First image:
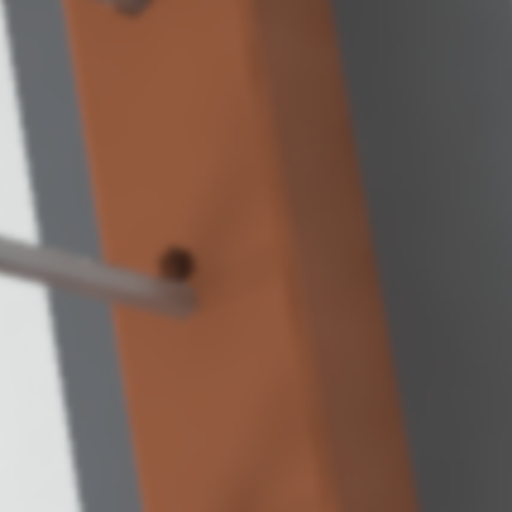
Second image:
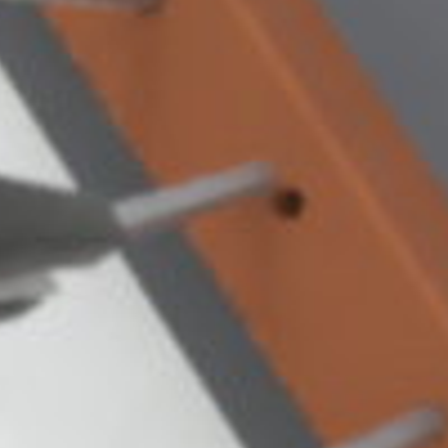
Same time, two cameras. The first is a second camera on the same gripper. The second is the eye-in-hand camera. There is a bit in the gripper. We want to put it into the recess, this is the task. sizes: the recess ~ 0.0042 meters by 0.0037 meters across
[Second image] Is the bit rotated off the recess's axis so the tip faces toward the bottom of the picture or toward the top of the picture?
up
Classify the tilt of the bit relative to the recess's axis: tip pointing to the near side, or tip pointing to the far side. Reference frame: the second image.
far side
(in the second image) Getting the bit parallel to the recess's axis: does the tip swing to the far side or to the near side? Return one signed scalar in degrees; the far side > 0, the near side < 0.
-2
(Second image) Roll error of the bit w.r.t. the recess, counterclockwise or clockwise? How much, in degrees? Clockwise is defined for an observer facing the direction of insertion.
Unclear from this view: somewhere between 30° clockwise and 3° counterclockwise. A closer look or another angle would help.
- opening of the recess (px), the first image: (176, 265)
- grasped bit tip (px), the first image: (183, 302)
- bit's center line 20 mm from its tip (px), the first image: (104, 282)
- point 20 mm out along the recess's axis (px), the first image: (99, 258)
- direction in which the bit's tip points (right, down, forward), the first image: [0.48, 0.13, 0.87]
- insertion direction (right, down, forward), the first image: [0.46, 0.05, 0.88]
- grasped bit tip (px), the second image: (265, 176)
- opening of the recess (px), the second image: (286, 203)
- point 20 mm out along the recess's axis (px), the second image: (222, 212)
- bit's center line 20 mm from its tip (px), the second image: (207, 194)
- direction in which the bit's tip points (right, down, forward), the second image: [0.37, -0.14, 0.92]
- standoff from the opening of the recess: 0.3 mm
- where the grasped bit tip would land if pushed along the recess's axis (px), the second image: (265, 176)
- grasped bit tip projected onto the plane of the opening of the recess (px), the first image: (184, 302)
